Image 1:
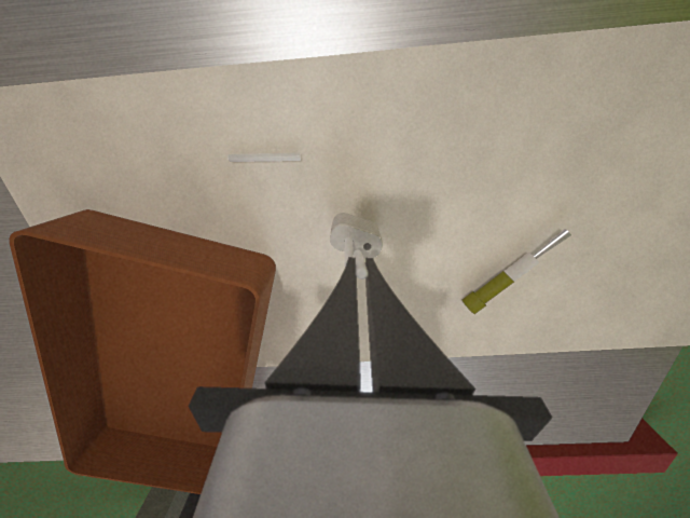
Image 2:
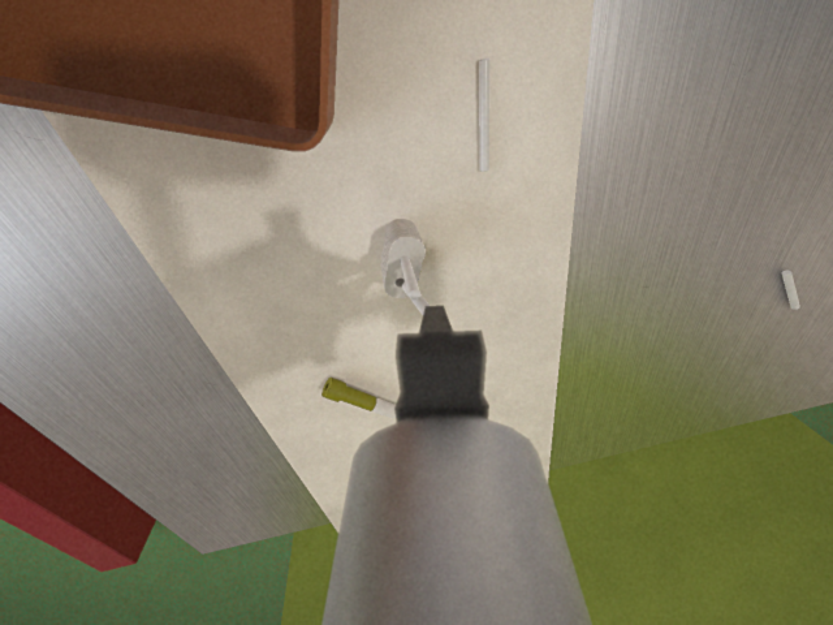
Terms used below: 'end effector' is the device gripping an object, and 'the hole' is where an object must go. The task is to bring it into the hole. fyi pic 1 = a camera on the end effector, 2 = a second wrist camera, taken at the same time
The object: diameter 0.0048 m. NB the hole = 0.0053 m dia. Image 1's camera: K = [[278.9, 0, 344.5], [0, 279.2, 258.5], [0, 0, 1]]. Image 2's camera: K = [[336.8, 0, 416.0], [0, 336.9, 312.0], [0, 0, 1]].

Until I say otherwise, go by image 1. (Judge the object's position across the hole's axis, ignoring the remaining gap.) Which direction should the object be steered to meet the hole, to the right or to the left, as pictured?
It should be steered to the right.

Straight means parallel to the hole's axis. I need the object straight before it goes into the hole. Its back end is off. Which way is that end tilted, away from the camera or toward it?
Toward the camera.

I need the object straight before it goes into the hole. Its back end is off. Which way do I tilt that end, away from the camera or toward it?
Away from the camera.

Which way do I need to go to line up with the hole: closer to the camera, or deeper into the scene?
Deeper into the scene.

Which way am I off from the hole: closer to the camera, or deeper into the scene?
Closer to the camera.

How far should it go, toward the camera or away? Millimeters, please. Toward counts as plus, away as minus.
-3 mm

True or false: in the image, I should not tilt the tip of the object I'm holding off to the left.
True

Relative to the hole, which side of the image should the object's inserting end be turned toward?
Right
